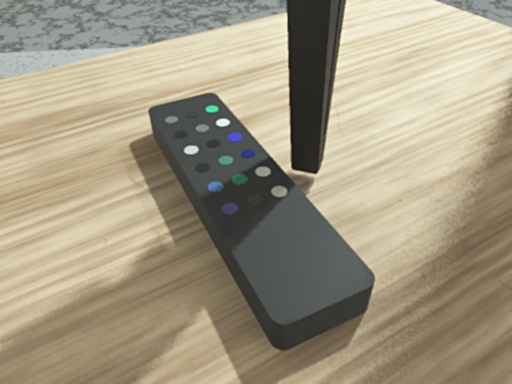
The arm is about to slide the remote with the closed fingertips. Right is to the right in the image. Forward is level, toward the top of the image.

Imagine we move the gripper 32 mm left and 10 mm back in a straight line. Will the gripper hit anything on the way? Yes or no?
Yes
